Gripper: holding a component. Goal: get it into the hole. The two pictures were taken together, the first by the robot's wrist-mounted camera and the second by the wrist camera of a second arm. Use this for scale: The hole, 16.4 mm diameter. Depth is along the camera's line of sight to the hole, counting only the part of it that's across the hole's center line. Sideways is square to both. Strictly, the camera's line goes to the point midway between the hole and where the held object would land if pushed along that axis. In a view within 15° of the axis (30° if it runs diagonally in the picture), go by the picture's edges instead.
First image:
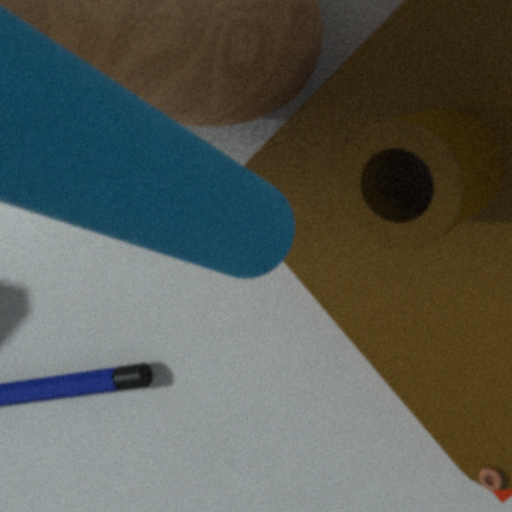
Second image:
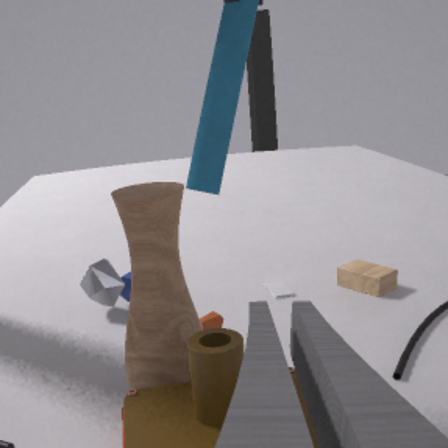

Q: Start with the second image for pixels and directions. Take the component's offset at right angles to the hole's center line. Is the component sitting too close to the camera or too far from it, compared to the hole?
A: Too far
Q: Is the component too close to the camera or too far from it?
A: Too far
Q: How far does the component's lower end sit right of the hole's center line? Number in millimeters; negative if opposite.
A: -0.3
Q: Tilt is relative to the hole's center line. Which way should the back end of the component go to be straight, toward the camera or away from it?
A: Toward the camera, by 10°.
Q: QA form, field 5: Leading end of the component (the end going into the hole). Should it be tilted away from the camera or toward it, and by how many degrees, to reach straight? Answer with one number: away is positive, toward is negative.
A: 10°
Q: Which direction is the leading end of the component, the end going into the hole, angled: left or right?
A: left
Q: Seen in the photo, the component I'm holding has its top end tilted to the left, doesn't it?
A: No
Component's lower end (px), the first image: (245, 227)
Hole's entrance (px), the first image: (396, 185)
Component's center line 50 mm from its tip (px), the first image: (121, 167)
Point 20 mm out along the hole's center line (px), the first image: (368, 197)
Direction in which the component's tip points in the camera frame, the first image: [0.37, 0.29, 0.88]
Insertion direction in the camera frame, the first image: [0.49, -0.01, 0.87]
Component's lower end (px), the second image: (202, 191)
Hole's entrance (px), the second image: (215, 339)
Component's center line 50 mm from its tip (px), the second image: (223, 87)
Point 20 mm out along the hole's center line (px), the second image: (212, 303)
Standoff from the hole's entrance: 75.0 mm
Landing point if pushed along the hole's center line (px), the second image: (214, 337)
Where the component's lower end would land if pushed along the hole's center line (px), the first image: (385, 173)
